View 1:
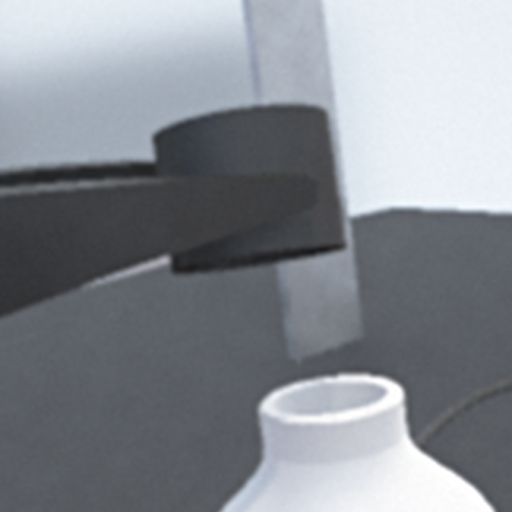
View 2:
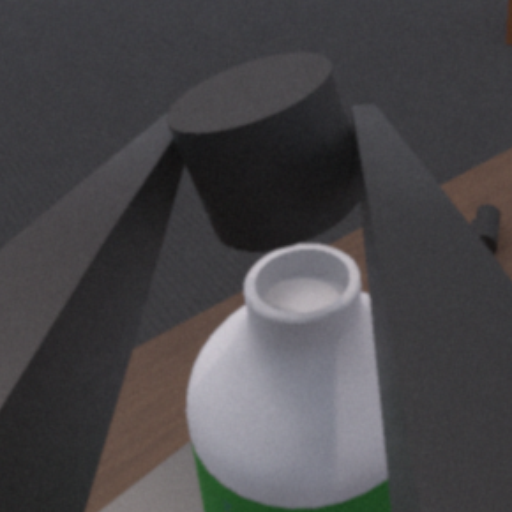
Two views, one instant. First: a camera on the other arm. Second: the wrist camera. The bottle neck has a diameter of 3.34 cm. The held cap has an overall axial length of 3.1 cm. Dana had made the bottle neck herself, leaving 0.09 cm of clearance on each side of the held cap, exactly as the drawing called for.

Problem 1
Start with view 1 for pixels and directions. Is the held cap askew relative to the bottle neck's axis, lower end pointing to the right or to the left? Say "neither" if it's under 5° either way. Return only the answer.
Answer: neither
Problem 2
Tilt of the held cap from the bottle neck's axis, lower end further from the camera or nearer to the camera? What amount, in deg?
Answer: 13° nearer
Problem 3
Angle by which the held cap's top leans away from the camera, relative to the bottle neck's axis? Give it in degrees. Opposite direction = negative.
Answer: 13
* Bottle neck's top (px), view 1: (330, 397)
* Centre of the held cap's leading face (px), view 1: (259, 260)
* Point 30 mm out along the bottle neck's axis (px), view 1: (314, 270)
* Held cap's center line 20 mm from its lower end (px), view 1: (246, 173)
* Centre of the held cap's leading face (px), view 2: (290, 199)
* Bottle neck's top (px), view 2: (302, 278)
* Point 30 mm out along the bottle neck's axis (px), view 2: (295, 188)
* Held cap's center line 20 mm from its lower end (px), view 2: (264, 130)
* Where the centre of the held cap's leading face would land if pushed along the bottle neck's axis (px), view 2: (299, 307)
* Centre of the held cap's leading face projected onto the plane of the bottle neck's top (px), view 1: (279, 403)
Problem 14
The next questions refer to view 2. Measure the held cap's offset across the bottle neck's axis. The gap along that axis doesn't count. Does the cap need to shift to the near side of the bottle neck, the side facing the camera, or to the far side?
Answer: far
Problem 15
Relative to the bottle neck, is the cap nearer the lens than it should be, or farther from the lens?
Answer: Nearer
